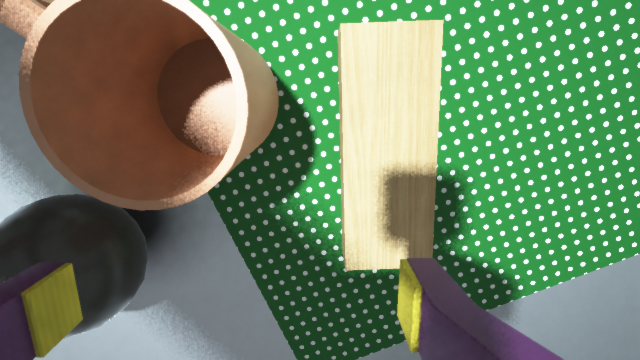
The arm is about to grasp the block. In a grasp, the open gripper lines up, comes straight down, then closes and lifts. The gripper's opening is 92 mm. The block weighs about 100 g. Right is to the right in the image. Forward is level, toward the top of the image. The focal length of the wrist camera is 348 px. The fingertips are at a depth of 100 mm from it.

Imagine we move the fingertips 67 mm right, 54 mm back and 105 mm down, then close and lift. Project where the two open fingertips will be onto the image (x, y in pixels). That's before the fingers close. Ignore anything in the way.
[314, 274] and [462, 273]

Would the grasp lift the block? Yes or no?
No

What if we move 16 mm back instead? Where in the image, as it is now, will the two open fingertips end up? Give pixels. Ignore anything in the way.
[87, 338] and [395, 334]

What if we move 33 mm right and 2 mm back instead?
[193, 297] and [509, 293]

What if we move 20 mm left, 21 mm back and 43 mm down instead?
[106, 279] and [324, 277]
